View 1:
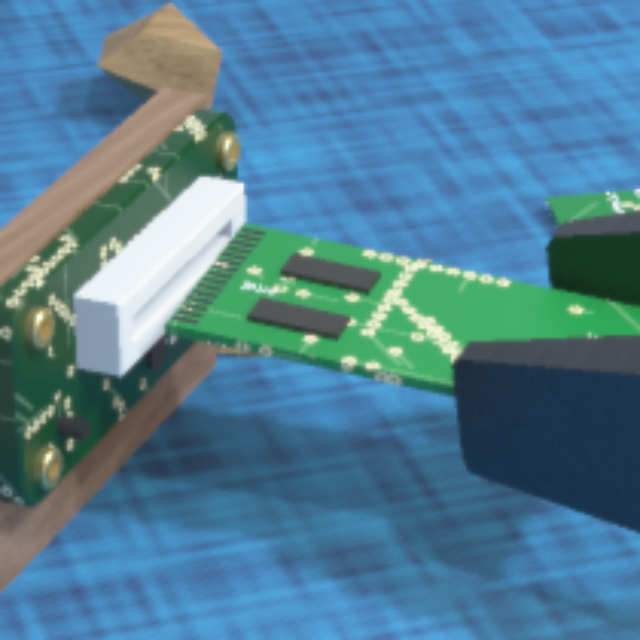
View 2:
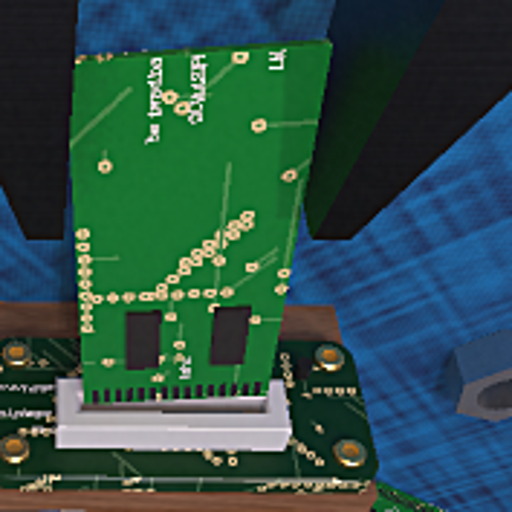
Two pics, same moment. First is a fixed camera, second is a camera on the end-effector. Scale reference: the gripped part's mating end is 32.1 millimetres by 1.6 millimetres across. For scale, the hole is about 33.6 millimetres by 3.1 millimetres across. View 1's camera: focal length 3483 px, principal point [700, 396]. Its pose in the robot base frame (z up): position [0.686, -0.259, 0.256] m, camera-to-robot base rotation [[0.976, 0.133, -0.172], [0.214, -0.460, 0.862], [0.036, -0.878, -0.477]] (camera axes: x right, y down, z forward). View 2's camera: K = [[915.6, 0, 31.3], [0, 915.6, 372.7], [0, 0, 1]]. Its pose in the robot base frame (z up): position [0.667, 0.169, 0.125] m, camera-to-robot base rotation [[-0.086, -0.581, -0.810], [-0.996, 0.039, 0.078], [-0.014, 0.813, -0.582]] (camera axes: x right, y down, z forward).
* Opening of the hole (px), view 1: [186, 277]
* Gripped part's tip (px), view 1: [204, 276]
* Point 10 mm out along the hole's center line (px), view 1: [251, 288]
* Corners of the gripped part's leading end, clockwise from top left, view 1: [243, 222], [242, 232], [164, 333], [164, 323]
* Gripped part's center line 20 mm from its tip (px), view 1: [340, 305]
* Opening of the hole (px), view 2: [172, 403]
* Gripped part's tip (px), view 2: [174, 397]
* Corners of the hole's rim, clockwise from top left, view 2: [78, 394], [264, 396], [267, 411], [79, 409]
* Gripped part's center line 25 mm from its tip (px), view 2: [181, 296]
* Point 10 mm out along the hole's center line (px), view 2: [179, 370]
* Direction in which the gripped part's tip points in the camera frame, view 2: [0.08, 0.65, 0.76]
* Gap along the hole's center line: 3 mm
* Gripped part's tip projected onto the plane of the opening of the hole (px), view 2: [172, 406]
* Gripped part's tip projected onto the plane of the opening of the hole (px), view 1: [186, 273]
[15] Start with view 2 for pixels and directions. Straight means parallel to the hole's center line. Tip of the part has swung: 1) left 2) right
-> 2
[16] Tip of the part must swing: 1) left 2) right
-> 1
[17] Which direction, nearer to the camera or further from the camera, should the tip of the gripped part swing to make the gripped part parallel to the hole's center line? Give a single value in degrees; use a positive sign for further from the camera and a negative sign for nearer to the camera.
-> 4
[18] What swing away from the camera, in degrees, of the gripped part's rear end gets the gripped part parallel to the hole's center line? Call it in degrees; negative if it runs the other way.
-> -4
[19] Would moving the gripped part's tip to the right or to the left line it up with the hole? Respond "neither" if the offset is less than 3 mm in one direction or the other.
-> neither
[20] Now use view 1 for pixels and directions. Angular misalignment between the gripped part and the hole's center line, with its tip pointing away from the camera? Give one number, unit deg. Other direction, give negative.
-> -6
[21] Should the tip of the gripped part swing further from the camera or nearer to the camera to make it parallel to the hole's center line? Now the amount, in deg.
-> 6 degrees further
